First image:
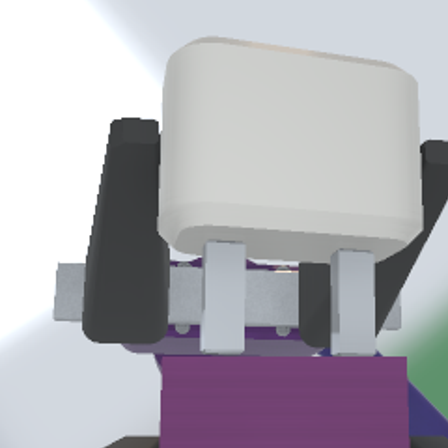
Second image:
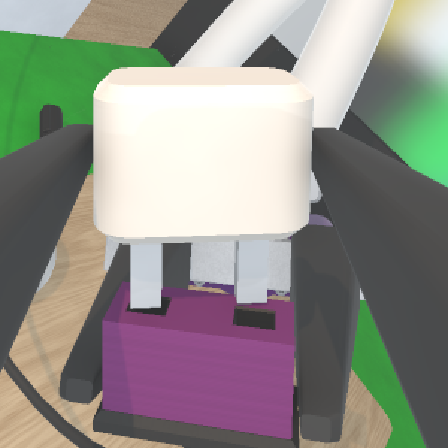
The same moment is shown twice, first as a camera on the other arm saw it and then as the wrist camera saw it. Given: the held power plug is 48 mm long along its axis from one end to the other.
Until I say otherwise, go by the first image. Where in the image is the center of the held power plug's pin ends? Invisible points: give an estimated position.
[289, 355]
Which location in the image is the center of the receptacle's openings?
[284, 360]
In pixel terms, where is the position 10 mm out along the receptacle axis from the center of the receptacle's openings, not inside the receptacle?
[284, 300]
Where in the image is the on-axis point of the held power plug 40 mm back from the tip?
[289, 122]
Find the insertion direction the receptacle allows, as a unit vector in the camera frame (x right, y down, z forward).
[0.00, 0.99, -0.16]
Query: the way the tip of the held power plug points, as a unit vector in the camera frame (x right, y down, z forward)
[0.00, 0.99, -0.16]
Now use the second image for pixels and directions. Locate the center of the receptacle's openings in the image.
[201, 310]
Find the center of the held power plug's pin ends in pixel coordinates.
[198, 301]
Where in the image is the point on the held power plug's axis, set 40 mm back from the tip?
[201, 114]
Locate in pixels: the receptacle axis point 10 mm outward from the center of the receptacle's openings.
[201, 264]
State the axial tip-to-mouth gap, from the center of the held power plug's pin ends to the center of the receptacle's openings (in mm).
1 mm
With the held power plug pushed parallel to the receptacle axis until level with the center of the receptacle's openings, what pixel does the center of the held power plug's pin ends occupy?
[198, 303]
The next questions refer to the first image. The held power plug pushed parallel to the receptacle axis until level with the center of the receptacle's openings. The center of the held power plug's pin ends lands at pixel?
[289, 359]
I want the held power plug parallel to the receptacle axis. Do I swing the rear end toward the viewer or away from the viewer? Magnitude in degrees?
0.0 degrees
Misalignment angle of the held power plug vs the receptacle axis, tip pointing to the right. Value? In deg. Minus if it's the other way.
0.0
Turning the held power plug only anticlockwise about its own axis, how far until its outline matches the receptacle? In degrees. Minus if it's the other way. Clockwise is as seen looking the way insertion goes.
-15.0
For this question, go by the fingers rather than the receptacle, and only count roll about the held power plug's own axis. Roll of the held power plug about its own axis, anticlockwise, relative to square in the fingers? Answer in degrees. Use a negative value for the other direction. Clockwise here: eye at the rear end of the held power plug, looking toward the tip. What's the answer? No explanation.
6.0
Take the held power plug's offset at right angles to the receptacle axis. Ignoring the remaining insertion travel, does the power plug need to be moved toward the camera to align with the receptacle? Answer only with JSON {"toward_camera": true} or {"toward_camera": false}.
{"toward_camera": false}
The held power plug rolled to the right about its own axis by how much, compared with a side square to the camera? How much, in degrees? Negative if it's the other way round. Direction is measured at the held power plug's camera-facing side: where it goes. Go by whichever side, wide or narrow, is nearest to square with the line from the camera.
15.5
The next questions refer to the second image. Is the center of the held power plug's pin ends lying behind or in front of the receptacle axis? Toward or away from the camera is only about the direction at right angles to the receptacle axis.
behind
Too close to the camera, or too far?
Too far.
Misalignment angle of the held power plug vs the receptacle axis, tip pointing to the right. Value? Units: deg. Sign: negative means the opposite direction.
0.0
